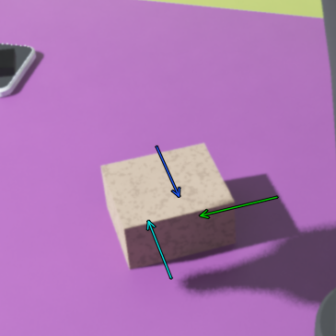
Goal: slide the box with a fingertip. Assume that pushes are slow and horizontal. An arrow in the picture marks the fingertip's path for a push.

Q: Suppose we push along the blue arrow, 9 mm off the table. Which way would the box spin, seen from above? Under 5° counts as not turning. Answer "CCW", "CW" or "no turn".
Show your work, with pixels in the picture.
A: The push goes from (156, 146) to (178, 196).
In the picture, it goes mostly down.
The center of mass is at (168, 204). Projected to the push's height, it's at (169, 214).
The push's line passes right of the center of mass.
Pushing down, right of the center of mass, turns it clockwise.
Answer: CW
